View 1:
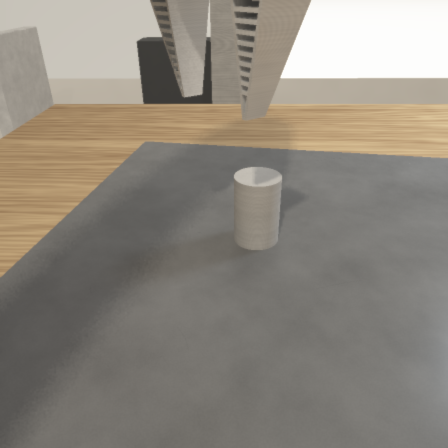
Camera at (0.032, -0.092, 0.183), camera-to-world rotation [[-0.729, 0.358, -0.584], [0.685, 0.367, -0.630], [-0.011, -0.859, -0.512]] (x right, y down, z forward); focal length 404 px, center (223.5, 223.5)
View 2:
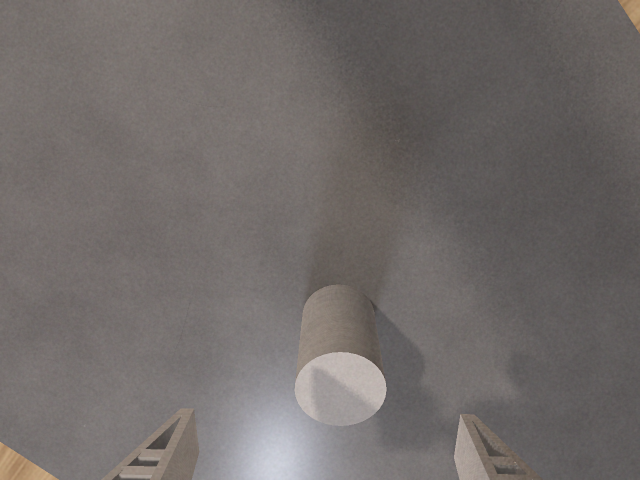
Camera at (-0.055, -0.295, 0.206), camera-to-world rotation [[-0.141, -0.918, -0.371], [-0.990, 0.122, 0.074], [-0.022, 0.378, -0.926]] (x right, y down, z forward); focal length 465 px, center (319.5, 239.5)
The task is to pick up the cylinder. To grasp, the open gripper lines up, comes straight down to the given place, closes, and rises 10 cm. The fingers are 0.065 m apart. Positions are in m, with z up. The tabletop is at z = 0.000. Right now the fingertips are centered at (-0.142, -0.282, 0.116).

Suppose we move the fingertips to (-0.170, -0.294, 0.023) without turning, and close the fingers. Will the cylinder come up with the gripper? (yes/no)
yes

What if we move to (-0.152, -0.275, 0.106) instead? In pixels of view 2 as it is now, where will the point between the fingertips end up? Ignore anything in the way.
(304, 434)
